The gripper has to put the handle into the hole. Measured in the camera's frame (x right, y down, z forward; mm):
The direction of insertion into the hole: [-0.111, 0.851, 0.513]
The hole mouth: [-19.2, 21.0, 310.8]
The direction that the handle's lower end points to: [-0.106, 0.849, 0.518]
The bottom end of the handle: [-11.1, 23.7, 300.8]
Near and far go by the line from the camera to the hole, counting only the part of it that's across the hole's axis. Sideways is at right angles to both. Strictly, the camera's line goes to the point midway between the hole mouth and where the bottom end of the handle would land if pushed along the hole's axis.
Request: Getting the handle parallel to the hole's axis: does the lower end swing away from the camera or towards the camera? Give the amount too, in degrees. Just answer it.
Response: Towards, 0.3°
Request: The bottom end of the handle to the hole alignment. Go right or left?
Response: Left
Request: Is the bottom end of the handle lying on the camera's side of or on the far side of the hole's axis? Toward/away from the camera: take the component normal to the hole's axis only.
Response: Camera's side
